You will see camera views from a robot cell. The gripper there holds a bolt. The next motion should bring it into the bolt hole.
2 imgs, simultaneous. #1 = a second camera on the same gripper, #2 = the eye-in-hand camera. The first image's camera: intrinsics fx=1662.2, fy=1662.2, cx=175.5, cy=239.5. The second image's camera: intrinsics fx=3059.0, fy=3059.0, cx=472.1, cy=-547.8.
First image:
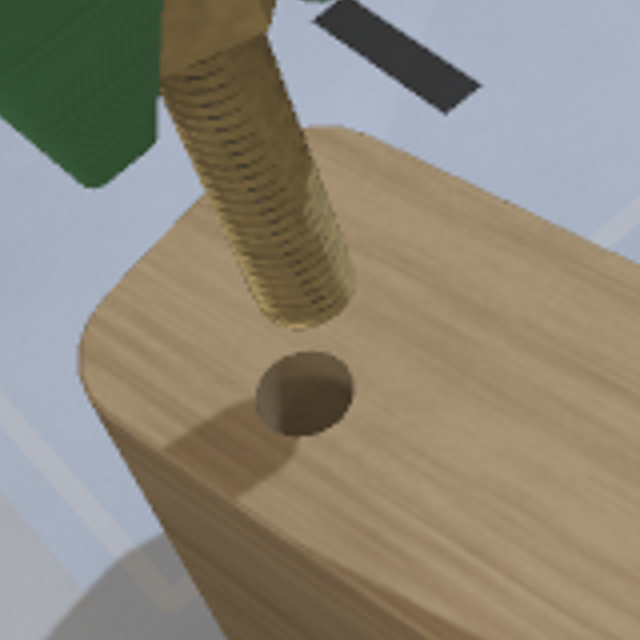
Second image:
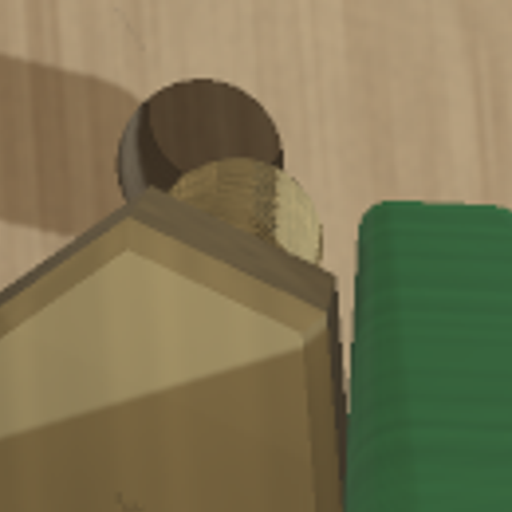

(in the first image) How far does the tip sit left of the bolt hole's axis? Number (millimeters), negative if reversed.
-3.0
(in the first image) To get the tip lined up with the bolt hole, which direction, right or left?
Left
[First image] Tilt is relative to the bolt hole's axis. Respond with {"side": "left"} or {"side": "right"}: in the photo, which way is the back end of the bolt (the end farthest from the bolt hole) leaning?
{"side": "left"}
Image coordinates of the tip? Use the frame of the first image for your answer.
[305, 288]
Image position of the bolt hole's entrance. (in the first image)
[304, 393]
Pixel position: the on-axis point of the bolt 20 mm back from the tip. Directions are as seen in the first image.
[236, 120]
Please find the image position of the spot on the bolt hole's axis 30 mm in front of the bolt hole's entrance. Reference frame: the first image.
[212, 158]
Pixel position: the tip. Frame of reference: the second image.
[238, 243]
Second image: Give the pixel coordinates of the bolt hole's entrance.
[200, 163]
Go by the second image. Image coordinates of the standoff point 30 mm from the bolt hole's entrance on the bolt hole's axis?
[159, 266]
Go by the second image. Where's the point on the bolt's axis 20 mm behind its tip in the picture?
[198, 327]
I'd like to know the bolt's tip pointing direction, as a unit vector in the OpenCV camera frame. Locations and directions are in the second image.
[0.00, 0.09, 1.00]
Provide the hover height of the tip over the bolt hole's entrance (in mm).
13.5
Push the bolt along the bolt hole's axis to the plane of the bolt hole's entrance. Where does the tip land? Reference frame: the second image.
[249, 199]
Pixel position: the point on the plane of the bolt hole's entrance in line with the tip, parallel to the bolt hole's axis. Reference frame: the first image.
[340, 384]
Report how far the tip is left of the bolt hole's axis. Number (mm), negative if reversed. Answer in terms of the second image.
-2.5
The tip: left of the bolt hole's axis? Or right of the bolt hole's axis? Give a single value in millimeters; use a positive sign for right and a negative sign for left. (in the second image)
+2.5
